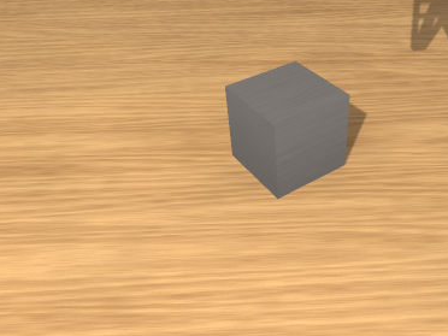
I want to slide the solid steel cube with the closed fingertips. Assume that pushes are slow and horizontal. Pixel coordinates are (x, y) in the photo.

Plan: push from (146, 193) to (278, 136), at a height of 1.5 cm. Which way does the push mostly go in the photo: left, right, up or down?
right

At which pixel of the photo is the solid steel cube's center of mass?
(287, 127)

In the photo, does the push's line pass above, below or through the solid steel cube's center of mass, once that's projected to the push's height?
Through it

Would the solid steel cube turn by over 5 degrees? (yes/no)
no
